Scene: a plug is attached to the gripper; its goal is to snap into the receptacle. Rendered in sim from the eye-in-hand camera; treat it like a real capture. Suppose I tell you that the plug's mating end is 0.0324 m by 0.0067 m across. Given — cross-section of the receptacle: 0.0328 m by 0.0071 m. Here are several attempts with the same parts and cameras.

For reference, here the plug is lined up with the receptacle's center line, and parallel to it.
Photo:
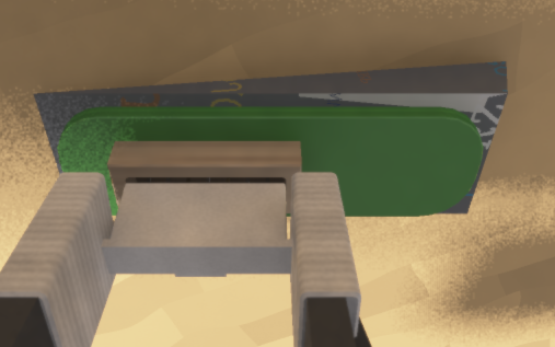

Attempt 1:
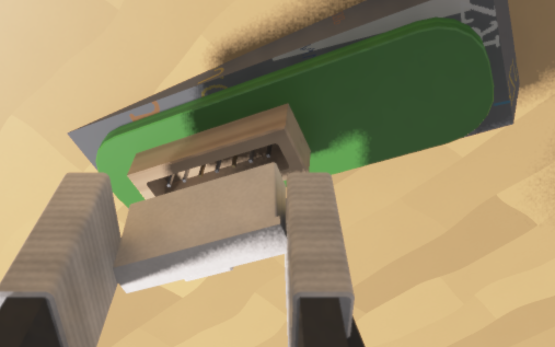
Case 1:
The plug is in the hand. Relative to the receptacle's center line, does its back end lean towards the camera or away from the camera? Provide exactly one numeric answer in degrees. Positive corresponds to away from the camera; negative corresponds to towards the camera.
-4
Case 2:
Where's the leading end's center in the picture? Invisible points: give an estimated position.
(206, 195)
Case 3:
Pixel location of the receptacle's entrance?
(215, 175)
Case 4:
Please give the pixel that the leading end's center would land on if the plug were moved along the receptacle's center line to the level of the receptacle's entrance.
(213, 167)
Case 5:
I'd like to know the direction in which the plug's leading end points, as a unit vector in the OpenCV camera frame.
[0.00, -0.70, 0.71]

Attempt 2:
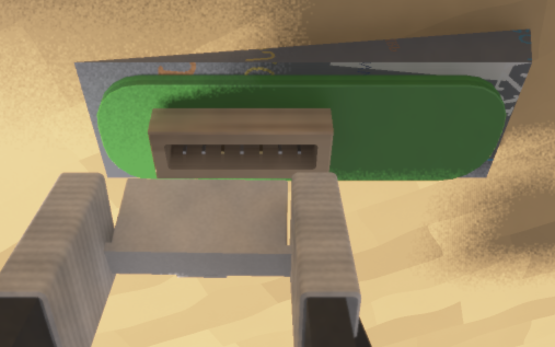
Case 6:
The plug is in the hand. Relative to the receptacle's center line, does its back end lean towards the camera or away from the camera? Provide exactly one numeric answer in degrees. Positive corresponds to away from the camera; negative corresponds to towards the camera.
4
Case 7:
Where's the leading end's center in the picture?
(208, 189)
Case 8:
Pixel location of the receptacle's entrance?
(241, 157)
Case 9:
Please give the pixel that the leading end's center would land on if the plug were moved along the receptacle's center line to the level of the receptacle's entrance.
(211, 155)
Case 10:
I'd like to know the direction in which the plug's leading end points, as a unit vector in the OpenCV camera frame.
[0.03, -0.79, 0.61]

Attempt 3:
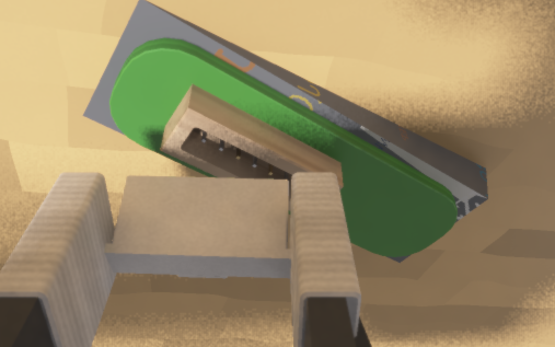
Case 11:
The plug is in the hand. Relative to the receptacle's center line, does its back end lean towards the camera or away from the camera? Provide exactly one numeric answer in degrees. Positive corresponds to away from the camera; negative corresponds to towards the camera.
7
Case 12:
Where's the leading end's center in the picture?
(209, 187)
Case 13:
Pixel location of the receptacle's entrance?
(254, 170)
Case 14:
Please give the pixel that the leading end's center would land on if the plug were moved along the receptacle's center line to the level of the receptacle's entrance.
(212, 158)
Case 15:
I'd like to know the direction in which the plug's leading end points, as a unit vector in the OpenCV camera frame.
[0.04, -0.84, 0.54]

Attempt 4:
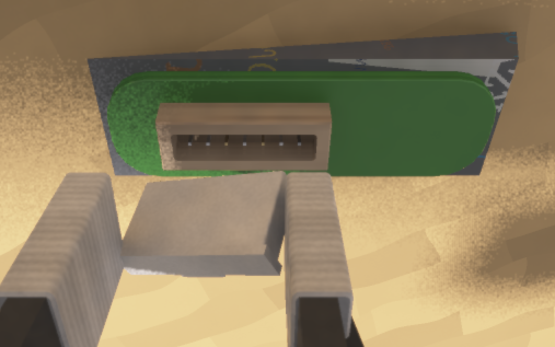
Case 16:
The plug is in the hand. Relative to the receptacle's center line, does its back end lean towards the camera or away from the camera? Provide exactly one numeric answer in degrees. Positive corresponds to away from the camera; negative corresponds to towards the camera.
16
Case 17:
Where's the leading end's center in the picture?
(218, 186)
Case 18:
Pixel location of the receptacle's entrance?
(244, 147)
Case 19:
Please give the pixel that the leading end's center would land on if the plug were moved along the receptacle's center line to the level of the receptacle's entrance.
(223, 138)
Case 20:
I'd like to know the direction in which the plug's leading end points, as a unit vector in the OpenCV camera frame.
[0.23, -0.84, 0.49]

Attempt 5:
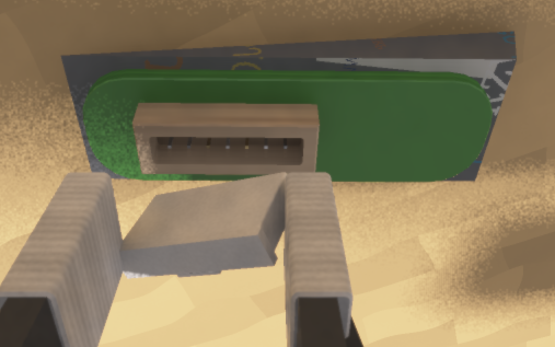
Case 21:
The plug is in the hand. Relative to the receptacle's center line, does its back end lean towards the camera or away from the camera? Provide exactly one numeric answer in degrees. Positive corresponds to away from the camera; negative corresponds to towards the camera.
2
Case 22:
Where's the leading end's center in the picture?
(223, 196)
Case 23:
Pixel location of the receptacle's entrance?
(227, 151)
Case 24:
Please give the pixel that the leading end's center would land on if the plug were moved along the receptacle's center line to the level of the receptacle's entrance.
(226, 163)
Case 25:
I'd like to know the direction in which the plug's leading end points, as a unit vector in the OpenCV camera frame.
[0.31, -0.67, 0.68]

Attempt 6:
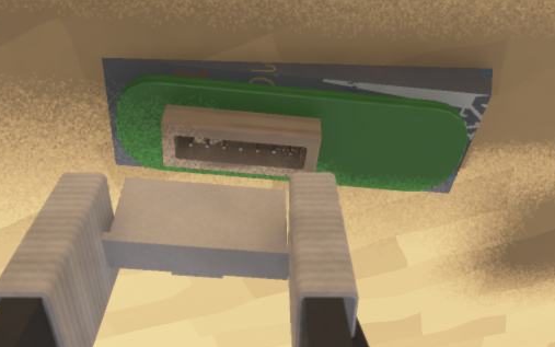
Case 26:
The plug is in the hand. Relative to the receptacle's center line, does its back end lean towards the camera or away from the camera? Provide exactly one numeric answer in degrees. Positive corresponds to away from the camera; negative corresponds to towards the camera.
-2
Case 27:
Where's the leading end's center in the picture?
(205, 195)
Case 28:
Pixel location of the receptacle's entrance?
(240, 153)
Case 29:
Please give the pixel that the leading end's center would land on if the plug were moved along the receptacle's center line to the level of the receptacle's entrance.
(216, 122)
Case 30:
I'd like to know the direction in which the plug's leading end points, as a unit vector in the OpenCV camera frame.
[0.00, -0.70, 0.71]

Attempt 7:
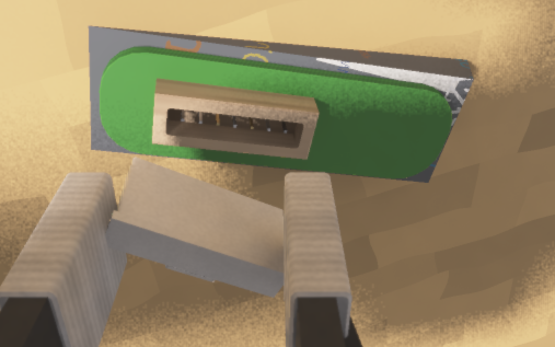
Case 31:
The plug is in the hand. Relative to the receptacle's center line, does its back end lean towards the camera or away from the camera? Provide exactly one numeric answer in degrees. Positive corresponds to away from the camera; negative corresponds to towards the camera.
4
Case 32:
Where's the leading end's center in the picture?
(206, 195)
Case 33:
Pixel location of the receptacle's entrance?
(235, 129)
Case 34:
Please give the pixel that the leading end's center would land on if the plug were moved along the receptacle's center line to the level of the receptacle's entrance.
(204, 132)
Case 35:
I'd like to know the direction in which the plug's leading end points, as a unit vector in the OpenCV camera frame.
[0.00, -0.70, 0.71]
